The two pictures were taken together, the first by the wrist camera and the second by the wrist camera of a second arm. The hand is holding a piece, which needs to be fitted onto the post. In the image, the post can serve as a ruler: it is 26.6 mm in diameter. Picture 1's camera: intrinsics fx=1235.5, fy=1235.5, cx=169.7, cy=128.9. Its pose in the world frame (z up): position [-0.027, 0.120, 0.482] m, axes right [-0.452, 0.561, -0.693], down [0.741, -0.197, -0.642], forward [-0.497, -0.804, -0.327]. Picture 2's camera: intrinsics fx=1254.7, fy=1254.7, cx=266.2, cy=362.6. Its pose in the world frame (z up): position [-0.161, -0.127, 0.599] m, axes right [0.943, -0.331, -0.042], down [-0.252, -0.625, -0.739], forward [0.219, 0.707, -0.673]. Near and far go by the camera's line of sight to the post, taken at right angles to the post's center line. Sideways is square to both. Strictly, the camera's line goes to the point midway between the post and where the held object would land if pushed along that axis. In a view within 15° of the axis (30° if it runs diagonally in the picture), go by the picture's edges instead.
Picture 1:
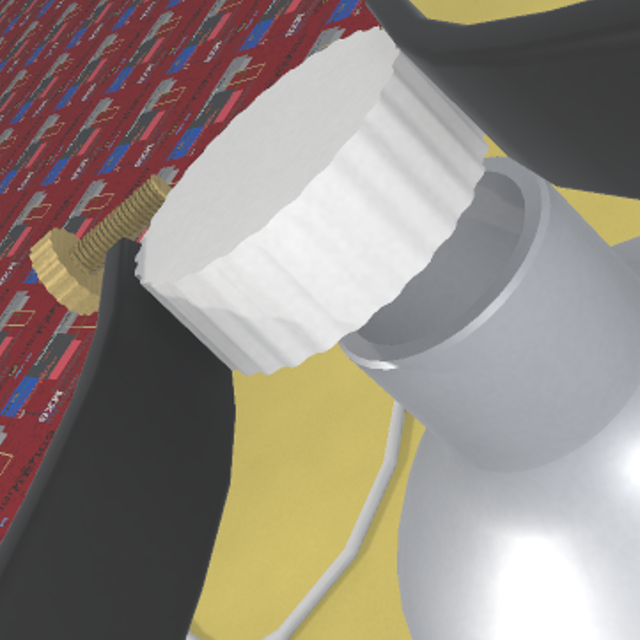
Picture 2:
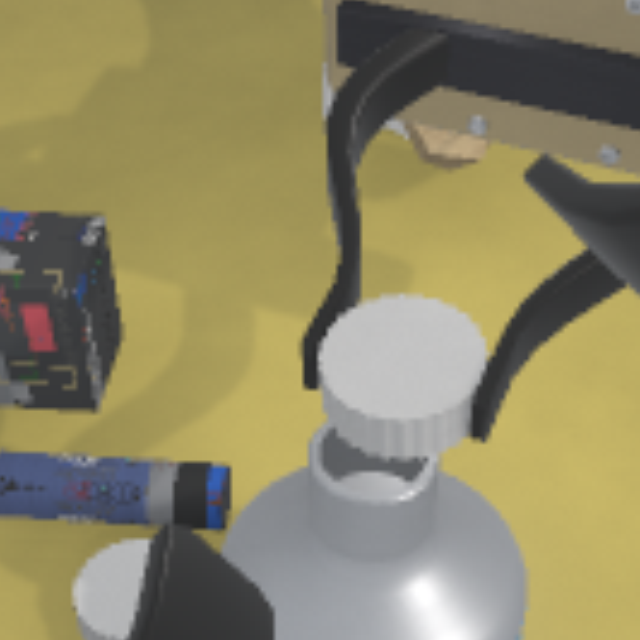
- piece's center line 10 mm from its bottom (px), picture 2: [402, 361]
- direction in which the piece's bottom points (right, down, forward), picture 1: [0.69, 0.69, 0.21]
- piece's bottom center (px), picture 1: [347, 239]
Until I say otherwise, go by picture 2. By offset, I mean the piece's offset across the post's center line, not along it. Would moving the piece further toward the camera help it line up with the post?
Yes
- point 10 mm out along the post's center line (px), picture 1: [368, 192]
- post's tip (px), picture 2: [373, 452]
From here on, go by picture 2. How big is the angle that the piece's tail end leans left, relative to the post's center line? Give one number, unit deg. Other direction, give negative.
+3
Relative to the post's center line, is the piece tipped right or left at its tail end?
left
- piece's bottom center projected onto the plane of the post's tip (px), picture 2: [401, 435]
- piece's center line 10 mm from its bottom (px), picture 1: [274, 165]
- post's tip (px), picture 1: [432, 255]
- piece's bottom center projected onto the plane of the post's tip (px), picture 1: [424, 312]
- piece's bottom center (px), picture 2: [403, 394]
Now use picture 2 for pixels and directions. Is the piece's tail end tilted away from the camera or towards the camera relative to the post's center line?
towards
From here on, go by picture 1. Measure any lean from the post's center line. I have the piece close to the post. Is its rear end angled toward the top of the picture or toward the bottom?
Top
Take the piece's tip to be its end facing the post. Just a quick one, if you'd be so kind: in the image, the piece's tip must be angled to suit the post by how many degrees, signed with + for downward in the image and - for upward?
-2°
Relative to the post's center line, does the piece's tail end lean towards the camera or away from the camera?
away
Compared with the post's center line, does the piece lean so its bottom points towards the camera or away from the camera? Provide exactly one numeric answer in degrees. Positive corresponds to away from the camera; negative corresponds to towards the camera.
-7
